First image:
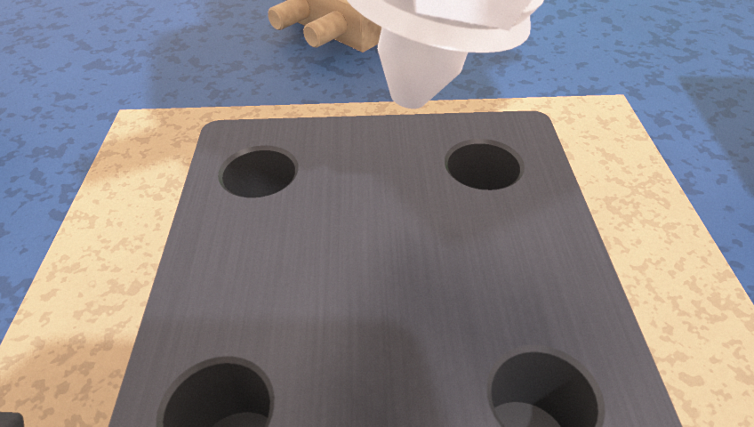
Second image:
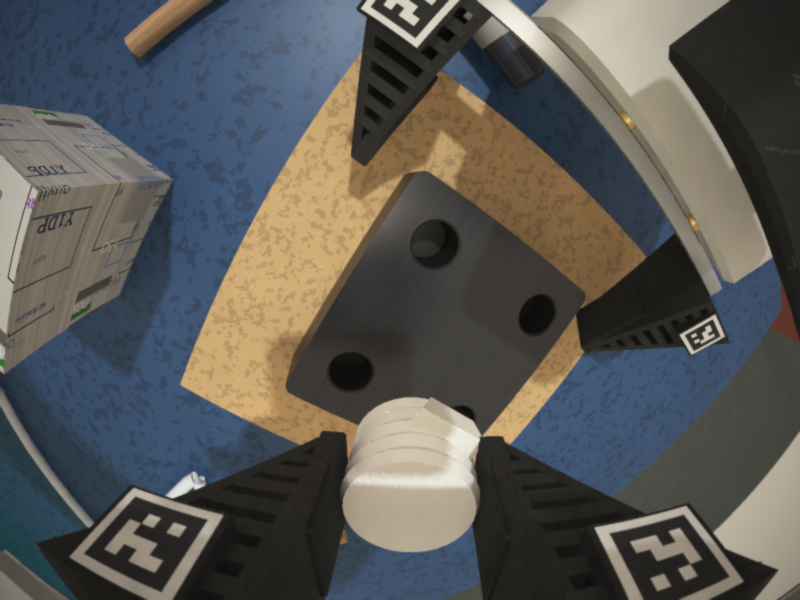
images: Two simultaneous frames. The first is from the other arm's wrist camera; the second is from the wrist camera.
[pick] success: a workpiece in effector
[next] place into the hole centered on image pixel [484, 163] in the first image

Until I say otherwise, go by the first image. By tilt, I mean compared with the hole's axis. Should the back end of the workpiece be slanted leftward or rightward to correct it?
It should be slanted leftward.

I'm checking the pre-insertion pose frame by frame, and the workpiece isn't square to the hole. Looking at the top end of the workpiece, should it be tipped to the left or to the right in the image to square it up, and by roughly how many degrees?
To the left, about 12°

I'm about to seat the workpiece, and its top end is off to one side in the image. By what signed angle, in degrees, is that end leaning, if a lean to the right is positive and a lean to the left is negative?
12°

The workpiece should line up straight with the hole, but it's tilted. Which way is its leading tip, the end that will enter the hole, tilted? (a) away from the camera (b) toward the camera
b

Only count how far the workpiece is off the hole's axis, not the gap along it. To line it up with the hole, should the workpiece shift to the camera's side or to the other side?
the other side

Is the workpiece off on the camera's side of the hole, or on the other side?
the camera's side

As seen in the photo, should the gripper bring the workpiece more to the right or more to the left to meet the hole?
It should bring it more to the right.

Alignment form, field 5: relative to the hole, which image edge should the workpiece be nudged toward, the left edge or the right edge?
Right edge
